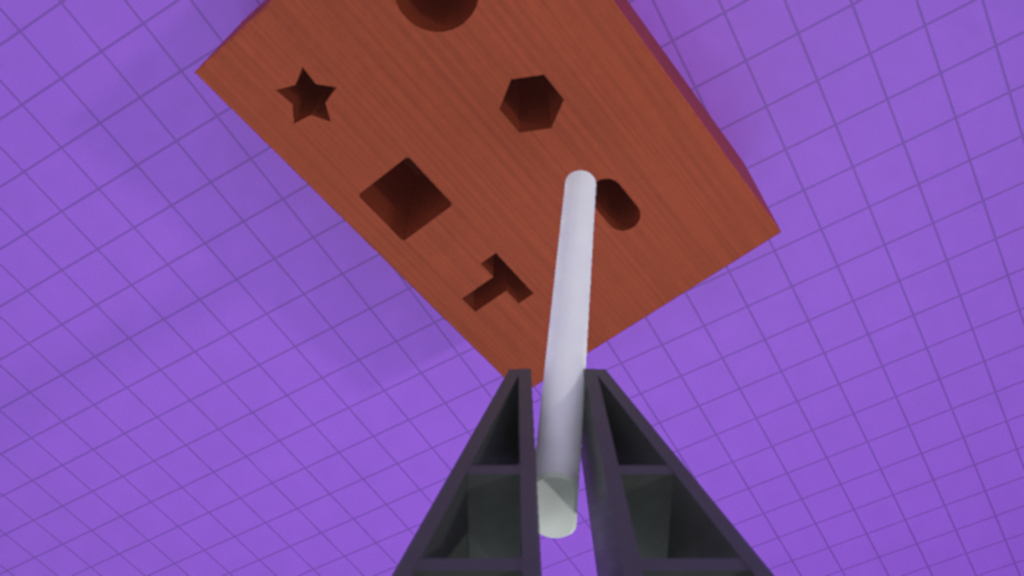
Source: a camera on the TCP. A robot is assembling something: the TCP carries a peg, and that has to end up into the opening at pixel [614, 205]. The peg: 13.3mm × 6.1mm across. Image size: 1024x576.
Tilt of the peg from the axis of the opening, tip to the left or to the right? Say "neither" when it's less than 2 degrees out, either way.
right

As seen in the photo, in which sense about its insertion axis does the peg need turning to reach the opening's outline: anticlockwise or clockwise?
anticlockwise

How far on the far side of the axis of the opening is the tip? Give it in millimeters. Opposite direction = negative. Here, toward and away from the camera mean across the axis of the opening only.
-14.3

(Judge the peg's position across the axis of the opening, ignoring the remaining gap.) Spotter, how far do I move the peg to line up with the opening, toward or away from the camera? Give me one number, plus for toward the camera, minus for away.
-14.3 mm

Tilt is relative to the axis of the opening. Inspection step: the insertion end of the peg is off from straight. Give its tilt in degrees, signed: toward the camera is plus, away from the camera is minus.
3.5°

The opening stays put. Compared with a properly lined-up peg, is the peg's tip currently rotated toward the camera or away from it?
The tip is rotated 3.5° toward the camera.

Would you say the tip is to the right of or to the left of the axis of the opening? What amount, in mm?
left, 7.1 mm

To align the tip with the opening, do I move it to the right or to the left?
right
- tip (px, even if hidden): [579, 198]
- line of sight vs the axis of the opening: 27.4 degrees
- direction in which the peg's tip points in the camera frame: [0.10, -0.60, 0.80]
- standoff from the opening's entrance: 21.8 mm
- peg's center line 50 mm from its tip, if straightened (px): [600, 340]
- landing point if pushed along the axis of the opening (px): [573, 155]
